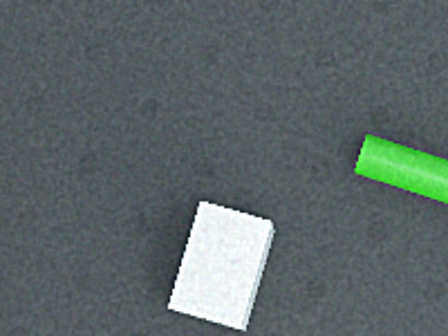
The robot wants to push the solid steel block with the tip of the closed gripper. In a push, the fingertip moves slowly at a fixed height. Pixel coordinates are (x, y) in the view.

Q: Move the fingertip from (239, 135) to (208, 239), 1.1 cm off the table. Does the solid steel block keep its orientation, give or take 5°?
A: No
